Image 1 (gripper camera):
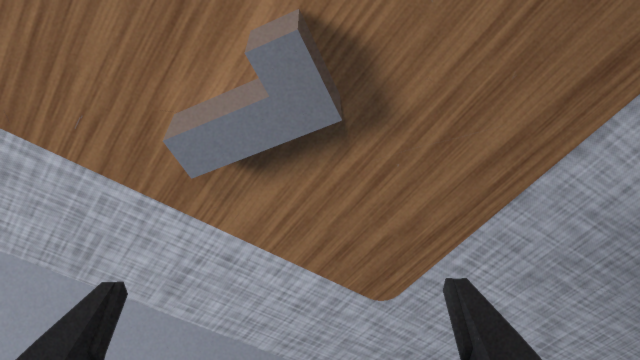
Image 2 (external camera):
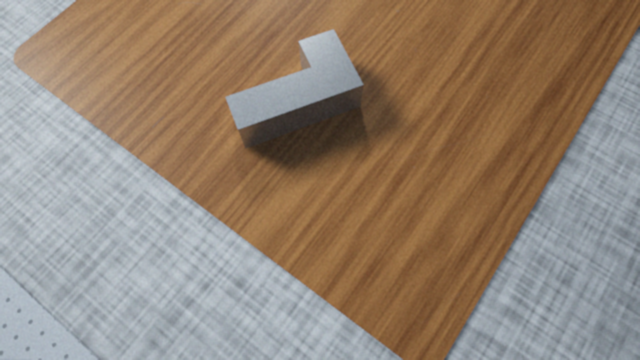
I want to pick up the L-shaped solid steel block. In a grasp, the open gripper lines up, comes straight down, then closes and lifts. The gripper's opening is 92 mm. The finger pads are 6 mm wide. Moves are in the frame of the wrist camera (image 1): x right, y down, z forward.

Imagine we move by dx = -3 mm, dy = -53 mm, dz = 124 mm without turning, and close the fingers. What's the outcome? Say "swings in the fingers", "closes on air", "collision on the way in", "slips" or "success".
collision on the way in
